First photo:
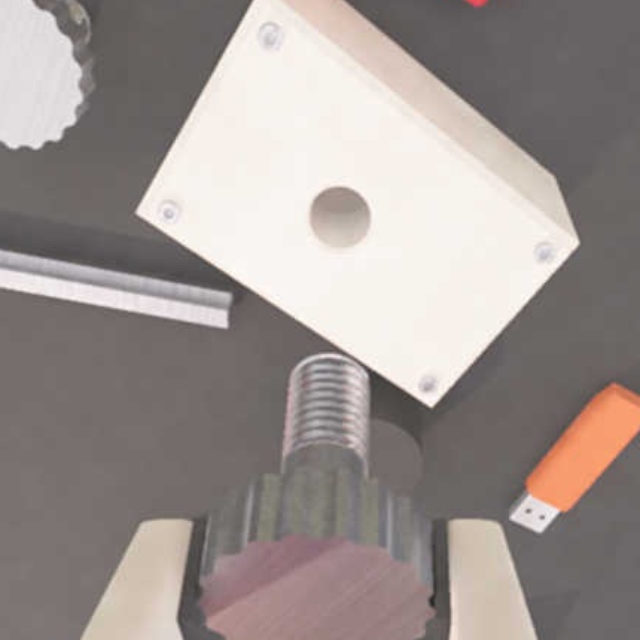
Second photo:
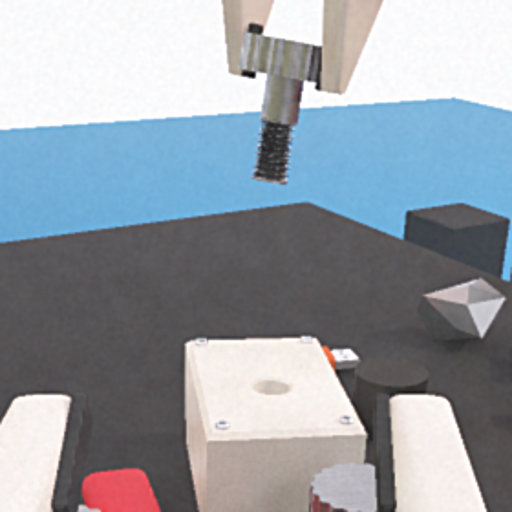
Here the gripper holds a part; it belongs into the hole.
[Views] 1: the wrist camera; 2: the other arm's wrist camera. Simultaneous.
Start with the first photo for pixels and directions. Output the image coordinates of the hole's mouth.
[339, 219]
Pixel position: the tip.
[330, 381]
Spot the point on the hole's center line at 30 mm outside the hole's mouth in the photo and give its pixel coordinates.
[332, 281]
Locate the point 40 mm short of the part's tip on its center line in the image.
[317, 602]
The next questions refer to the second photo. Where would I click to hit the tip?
[269, 181]
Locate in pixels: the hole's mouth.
[271, 385]
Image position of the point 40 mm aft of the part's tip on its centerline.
[290, 45]
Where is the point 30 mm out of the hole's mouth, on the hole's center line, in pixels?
[275, 303]
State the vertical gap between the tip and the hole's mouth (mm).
70.1 mm
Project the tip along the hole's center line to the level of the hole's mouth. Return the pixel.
[262, 386]
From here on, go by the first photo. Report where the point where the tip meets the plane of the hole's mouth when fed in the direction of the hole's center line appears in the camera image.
[349, 207]
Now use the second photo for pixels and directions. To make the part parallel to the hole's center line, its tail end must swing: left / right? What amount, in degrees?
left, 7 degrees
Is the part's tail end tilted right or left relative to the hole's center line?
right
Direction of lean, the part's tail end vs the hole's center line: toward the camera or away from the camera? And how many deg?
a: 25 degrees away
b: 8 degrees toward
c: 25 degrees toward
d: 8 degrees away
d
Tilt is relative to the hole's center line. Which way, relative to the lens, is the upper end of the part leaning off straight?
Away from the lens
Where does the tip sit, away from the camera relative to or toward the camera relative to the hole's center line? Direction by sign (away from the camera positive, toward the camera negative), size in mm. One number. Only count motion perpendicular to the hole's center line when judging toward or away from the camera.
-0.4
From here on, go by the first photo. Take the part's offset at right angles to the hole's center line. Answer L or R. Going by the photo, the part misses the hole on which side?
R
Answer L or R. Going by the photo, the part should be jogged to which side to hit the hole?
L
